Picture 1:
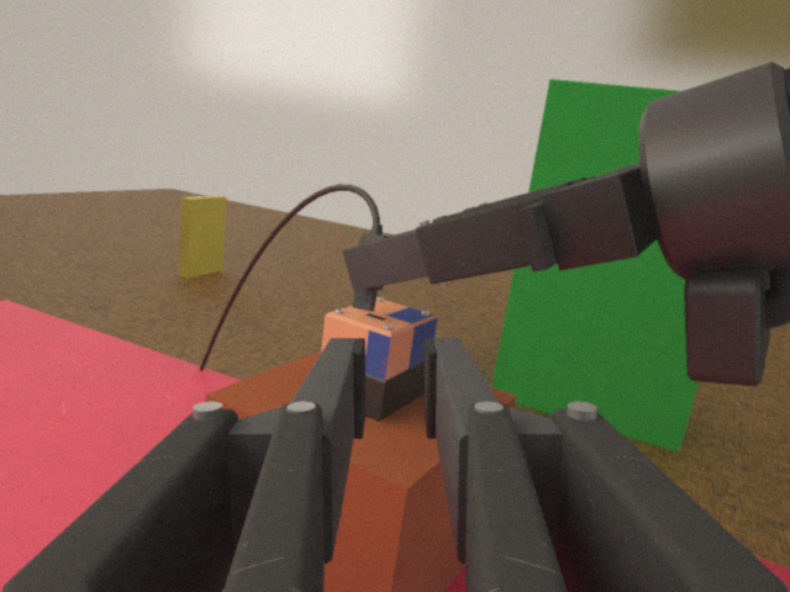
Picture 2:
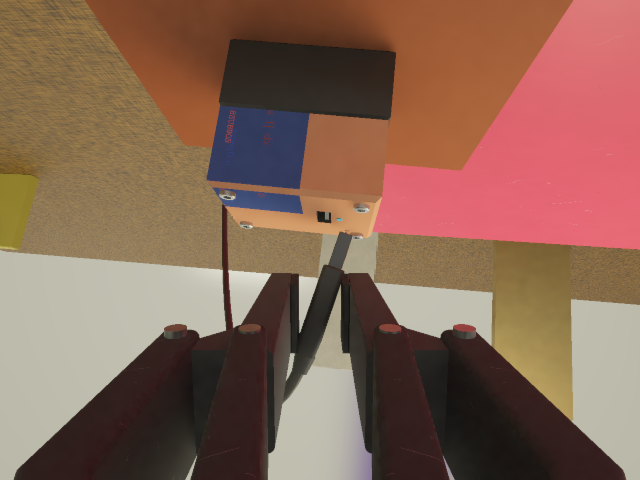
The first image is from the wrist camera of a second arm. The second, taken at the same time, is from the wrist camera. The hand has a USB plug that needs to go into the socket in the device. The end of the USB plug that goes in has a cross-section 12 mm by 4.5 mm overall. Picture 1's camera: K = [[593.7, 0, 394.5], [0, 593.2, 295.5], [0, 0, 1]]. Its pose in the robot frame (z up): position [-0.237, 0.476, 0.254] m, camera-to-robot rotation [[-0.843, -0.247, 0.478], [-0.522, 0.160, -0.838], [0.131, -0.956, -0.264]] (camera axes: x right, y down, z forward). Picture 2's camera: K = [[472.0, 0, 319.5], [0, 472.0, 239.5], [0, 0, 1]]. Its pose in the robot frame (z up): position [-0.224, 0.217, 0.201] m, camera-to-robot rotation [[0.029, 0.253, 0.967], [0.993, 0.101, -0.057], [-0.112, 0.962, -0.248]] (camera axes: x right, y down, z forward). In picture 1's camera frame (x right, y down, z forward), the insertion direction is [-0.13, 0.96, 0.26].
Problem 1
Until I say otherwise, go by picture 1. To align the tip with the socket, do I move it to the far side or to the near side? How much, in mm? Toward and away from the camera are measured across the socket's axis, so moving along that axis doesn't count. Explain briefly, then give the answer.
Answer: Picture 1: tip at [363, 309], socket at [376, 317]
Picture 2: tip at [345, 236], socket at [324, 217]
Let g be the gap along the axis, d the offset away from picture 1's camera, and s the offset to the right in picture 1
s ≈ -7.7 mm
In picture 1 it looks 3.0 mm out along the axis: 0.95 g + 0.3 d = 3.0
In picture 2 it looks 8.0 mm across the axis (right is positive): -0.82 d - 0.58 s = 8.0
Solving: g = 4.5 mm, d = -4.3 mm
Final answer: far side, 4.3 mm

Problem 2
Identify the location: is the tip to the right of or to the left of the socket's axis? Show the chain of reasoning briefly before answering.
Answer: Tip at [363, 309], socket at [376, 317]
Gap along the axis ≈ 4.6 mm
Pushed straight in, it lands at [362, 317]
Its miss has a component of 14.1 px left
Scale that way ≈ 1.82 px/mm
Offset = 14.1 / 1.82 = 7.7 mm
Final answer: left

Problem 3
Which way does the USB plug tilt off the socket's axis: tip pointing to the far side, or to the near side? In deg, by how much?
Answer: near side, 13 deg

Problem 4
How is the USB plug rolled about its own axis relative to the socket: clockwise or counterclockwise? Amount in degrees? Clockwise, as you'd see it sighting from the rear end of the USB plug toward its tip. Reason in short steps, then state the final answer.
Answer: Across its tip, its midline runs from [354, 307] to [372, 311]
Matched to the socket, that would run from [353, 307] to [372, 311]
So it's rolled about 2° clockwise
Final answer: clockwise, 2 deg

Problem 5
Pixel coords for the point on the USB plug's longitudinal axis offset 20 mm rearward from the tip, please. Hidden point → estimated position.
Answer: [369, 273]

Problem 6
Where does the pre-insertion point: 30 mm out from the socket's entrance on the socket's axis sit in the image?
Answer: [383, 264]

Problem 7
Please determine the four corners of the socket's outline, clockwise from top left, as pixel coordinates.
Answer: [364, 314], [369, 313], [387, 319], [383, 320]

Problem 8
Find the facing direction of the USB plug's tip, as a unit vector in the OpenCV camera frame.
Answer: [-0.17, 0.98, 0.03]

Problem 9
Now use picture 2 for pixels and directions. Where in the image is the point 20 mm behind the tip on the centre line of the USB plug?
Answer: [326, 292]

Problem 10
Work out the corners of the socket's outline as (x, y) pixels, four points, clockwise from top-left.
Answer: [316, 210], [331, 212], [331, 223], [317, 222]

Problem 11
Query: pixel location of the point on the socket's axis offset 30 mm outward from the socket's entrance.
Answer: [313, 307]

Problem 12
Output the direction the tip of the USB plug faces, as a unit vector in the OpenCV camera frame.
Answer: [0.33, -0.93, 0.15]

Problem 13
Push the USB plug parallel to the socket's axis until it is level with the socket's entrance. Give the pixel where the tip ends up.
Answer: [347, 223]

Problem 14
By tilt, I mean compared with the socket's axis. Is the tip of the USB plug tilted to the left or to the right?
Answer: The tip is tilted to the right.

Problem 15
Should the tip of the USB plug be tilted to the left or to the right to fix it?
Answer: The tip should be tilted to the left.
